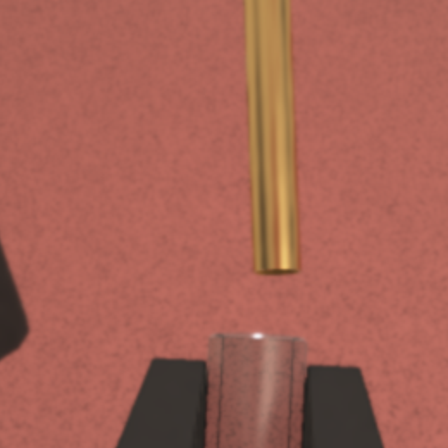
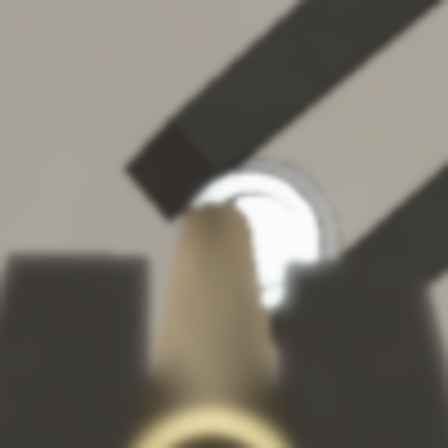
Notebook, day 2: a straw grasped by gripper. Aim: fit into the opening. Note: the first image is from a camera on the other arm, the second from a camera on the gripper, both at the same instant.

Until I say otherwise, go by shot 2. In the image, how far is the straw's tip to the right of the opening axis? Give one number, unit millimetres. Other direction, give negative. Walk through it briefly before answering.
Tip at (217,235), opening at (250,241)
Gap along the axis ≈ 7.6 mm
Pushed straight in, it lands at (220,236)
Its miss has a component of 29.8 px left
Scale that way ≈ 12.95 px/mm
Offset = 29.8 / 12.95 = 2.3 mm
Answer: -2.3

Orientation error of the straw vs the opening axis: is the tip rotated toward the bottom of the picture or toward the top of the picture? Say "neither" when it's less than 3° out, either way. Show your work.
Tip at (217,235)
50 mm back along its center line: (215,307)
If it were straight, that would be at (190,233)
The difference has a component of 73.2 px toward the bottom of the picture
At about 17.71 px/mm, that's 73.2 / 17.71 = 4.1 mm
Its back end leans asin(4.1 / 50) = 5° that way, so its tip points toward the top of the picture
Answer: up

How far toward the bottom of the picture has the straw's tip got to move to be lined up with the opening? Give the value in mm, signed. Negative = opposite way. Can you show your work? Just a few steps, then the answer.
Tip at (217,235), opening at (250,241)
Gap along the axis ≈ 7.6 mm
Pushed straight in, it lands at (220,236)
Its miss has a component of 5.2 px toward the top of the picture
Scale that way ≈ 12.9 px/mm
Offset = 5.2 / 12.9 = 0.4 mm
Answer: 0.4

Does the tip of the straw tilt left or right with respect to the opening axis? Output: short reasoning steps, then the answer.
Tip at (217,235)
50 mm back along its center line: (215,307)
If it were straight, that would be at (190,233)
The difference has a component of 25.6 px right
At about 17.79 px/mm, that's 25.6 / 17.79 = 1.4 mm
Its back end leans asin(1.4 / 50) = 2° that way, so its tip points left
Answer: left
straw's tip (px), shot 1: (277,272)
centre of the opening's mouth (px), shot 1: (258,336)
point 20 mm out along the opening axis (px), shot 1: (266,160)
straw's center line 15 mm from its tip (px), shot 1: (272,143)
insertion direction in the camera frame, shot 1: [-0.04, 1.00, -0.06]
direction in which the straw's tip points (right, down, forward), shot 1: [0.04, 1.00, -0.08]
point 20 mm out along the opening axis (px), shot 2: (244,241)
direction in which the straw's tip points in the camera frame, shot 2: [-0.10, -0.06, 0.99]
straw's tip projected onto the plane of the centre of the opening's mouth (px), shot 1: (274,338)

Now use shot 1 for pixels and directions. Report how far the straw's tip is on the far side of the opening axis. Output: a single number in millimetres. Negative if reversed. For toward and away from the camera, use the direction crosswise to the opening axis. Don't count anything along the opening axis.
1.5

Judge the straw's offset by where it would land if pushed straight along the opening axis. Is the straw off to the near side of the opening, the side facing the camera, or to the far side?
far
